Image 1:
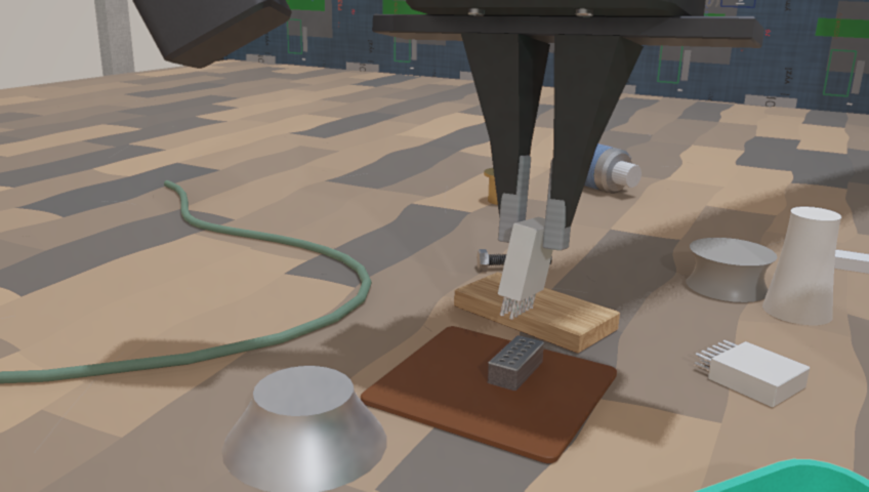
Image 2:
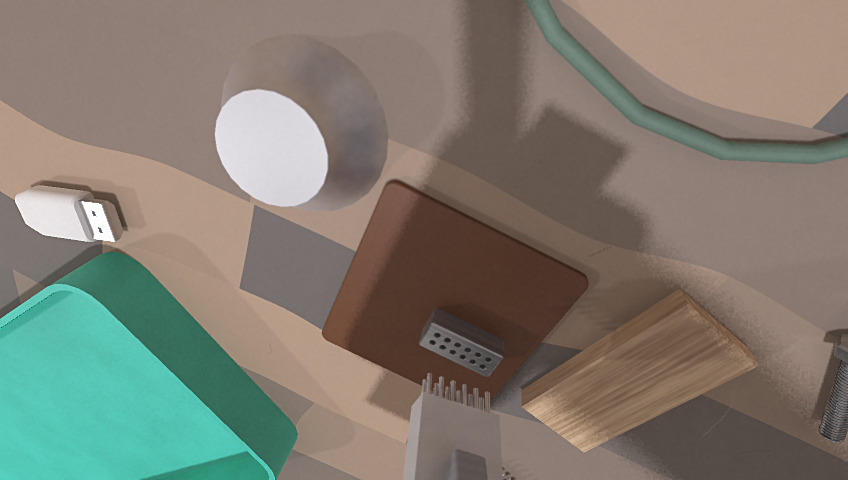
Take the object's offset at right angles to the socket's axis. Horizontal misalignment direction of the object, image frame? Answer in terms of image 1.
left
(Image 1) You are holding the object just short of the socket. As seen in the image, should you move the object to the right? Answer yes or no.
Yes
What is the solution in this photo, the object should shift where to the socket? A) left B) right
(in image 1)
B
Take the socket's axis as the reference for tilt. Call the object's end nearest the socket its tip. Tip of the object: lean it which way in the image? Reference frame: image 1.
Right
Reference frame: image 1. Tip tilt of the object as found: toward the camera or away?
As found, the tip is tilted 6° toward the camera.
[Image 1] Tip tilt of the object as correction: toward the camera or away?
As correction, the tip should be tilted 6° away from the camera.
